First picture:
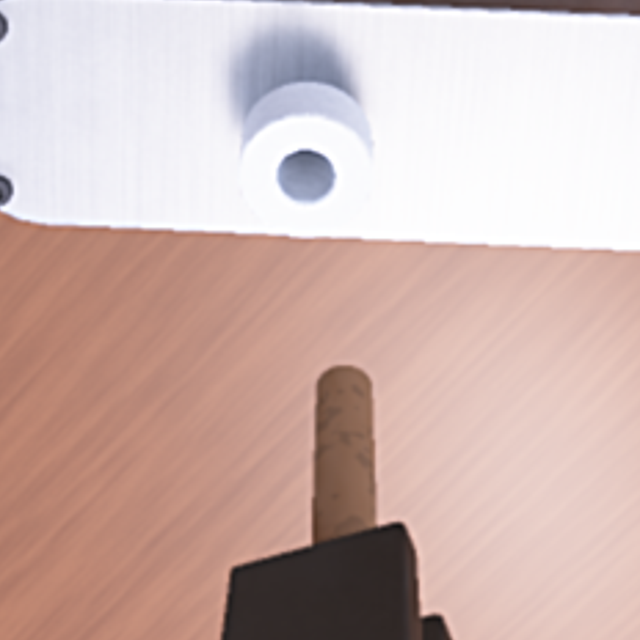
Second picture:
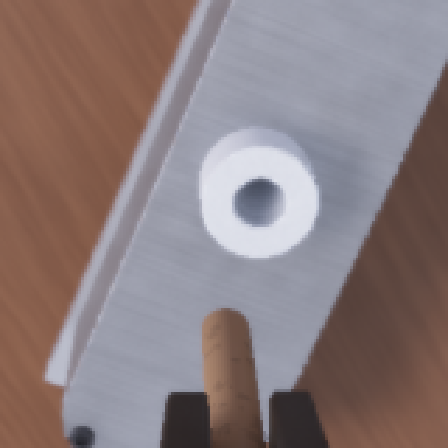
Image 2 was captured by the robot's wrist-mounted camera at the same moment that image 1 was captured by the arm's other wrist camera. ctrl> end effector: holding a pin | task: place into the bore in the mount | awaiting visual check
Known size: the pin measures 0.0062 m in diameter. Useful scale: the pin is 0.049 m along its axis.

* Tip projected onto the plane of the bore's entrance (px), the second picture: (215, 222)
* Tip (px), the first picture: (344, 388)
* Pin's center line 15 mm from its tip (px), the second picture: (230, 385)
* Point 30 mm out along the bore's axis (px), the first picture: (299, 301)
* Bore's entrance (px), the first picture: (305, 177)
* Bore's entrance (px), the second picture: (260, 203)
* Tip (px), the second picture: (225, 330)
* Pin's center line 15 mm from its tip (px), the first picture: (344, 481)
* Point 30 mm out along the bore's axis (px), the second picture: (276, 281)
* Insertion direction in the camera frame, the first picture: [0.00, -0.34, 0.94]

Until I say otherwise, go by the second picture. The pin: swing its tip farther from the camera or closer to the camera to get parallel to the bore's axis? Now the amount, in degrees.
0.0°

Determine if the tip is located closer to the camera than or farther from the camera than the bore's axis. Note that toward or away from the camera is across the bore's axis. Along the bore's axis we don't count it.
Farther

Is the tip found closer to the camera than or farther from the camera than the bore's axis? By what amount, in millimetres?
2 mm farther
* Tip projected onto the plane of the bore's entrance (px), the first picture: (343, 214)
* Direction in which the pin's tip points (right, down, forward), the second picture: [0.00, -0.21, 0.98]
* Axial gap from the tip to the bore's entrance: 38 mm
